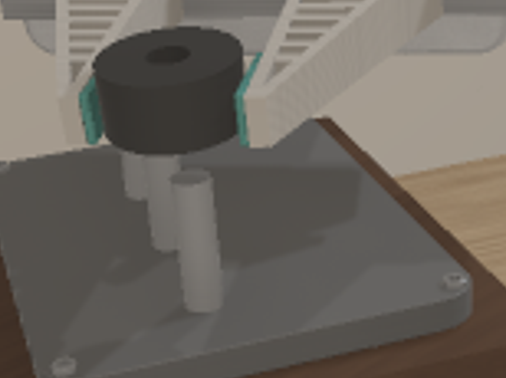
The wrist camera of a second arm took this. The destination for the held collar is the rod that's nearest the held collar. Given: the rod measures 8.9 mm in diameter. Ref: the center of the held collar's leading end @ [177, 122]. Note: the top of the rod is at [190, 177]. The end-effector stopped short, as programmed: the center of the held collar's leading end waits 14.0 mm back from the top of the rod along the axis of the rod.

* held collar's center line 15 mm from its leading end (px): [167, 56]
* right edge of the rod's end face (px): [210, 174]
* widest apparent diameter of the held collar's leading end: 146 px
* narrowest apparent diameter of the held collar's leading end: 62 px
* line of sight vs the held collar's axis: 65°
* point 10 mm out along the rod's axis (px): [185, 134]
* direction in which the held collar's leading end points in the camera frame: [0.08, 0.85, 0.52]
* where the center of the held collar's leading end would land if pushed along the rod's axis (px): [184, 184]
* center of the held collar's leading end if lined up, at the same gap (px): [183, 116]
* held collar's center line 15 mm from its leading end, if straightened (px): [169, 53]

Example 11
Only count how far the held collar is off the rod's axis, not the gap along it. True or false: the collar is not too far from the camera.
True

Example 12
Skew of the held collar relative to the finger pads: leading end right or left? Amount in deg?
0°

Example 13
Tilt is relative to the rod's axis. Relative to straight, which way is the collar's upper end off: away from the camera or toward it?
Its upper end is off toward the camera.

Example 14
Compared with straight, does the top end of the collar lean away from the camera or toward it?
toward

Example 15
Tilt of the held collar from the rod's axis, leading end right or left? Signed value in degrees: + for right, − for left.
2

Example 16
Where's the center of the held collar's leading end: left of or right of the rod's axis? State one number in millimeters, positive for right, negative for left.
-1.4
